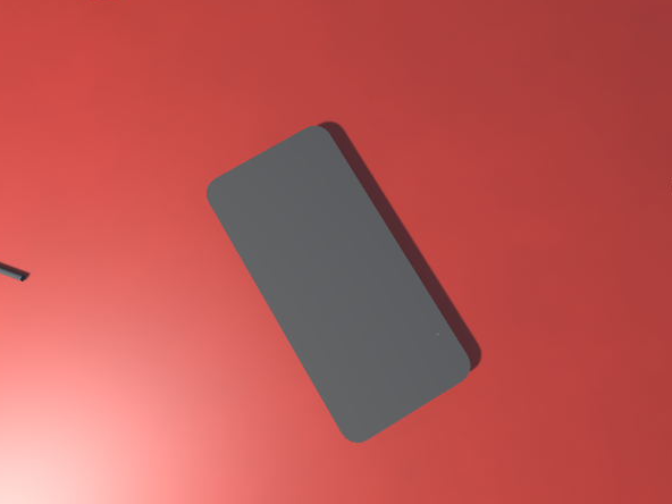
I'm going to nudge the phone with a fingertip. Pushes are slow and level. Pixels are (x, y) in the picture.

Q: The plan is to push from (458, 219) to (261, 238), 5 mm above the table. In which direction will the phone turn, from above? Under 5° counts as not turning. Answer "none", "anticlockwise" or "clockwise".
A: anticlockwise

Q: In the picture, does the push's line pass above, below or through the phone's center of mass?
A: Above it
